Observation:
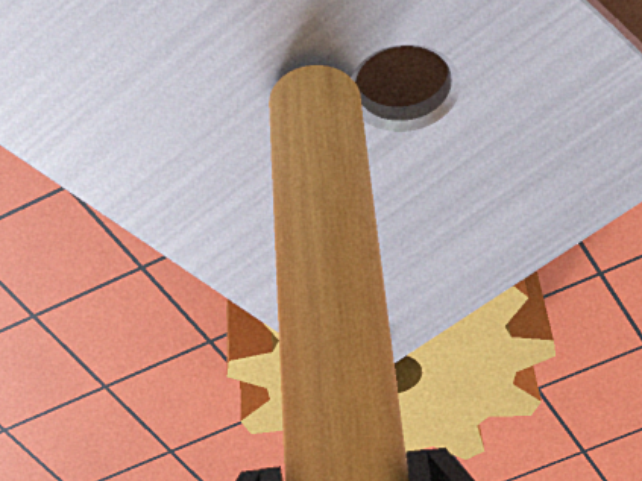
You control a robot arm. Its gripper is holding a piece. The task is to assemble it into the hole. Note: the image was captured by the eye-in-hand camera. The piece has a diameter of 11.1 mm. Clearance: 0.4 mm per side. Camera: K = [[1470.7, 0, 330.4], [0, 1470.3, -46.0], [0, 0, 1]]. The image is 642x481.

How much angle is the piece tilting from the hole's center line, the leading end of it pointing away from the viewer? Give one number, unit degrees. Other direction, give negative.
1
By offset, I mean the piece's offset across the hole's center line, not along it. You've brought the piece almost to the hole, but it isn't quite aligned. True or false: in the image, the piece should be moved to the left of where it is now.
False
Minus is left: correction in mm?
10.9 mm
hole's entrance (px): [404, 88]
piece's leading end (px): [314, 101]
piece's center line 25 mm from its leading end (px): [327, 249]
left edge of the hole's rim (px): [356, 94]
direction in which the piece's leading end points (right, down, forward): [-0.06, -0.55, 0.84]
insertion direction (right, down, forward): [-0.06, -0.56, 0.82]
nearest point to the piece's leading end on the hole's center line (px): [405, 96]
